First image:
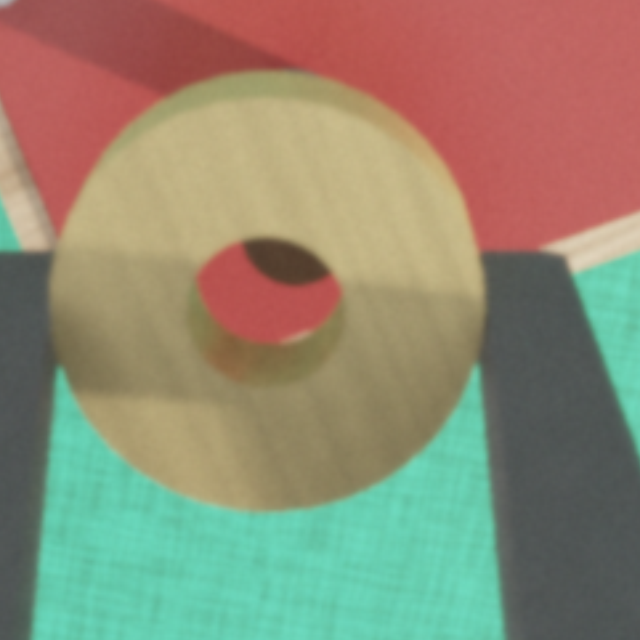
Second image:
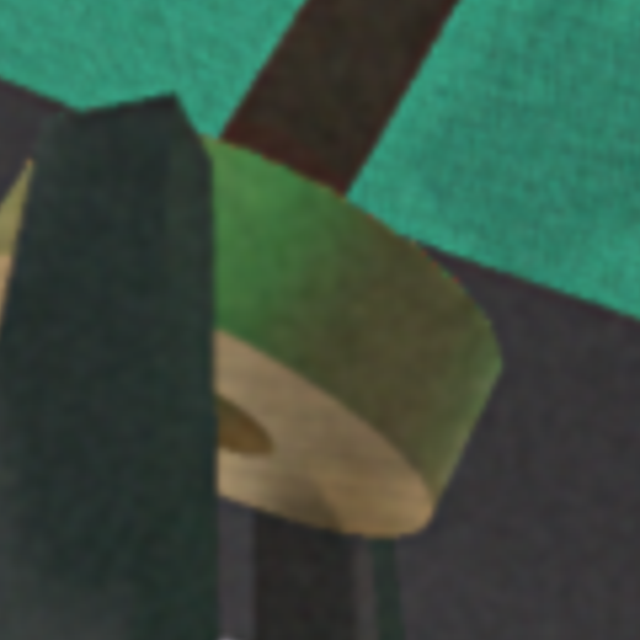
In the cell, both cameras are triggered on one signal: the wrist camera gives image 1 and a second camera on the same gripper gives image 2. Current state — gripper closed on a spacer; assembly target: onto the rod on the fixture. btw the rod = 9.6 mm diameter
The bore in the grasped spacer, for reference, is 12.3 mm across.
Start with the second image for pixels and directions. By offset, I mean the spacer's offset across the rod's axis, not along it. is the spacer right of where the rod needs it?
yes
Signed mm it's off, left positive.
-3 mm
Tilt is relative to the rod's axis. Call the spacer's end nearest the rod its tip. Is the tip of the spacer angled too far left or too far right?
Too far left
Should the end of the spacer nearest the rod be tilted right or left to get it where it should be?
right
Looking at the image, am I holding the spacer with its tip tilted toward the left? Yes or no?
Yes
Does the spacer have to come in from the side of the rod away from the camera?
Yes
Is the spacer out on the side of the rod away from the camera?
Yes
